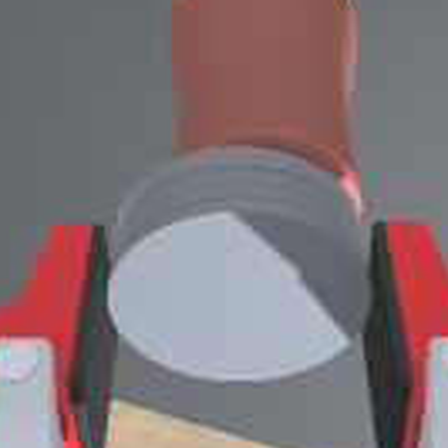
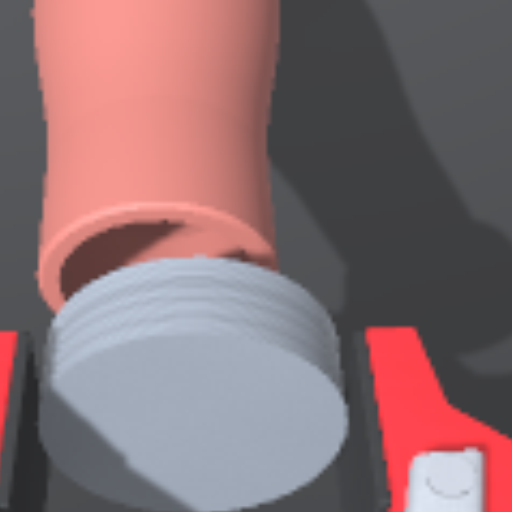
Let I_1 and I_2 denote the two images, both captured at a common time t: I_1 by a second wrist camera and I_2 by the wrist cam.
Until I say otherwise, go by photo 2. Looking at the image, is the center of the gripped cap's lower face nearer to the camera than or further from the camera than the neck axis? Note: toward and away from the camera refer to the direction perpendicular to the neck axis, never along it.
Further
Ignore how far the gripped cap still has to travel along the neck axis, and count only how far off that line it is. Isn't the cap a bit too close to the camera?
No
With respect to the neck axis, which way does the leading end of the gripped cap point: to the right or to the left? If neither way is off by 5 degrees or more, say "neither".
neither
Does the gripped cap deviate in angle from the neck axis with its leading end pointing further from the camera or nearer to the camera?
Further
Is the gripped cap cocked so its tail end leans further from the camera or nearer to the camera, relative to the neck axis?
Nearer
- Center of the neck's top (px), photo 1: x=265, y=210
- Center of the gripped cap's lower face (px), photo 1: x=238, y=234
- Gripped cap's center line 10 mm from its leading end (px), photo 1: x=239, y=295
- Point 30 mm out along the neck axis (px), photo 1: x=268, y=384
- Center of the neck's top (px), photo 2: x=158, y=284
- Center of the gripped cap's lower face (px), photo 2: x=192, y=357
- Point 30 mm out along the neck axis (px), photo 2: x=160, y=509
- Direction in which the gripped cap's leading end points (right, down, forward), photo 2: [0.00, -0.54, 0.84]
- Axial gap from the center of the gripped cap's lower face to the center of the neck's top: 8 mm
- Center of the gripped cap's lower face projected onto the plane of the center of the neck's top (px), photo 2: x=190, y=300
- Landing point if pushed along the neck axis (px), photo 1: x=239, y=193
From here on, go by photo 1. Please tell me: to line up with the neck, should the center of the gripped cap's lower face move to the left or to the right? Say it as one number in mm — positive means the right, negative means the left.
4
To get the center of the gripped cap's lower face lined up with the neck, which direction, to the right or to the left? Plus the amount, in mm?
Right, 4 mm
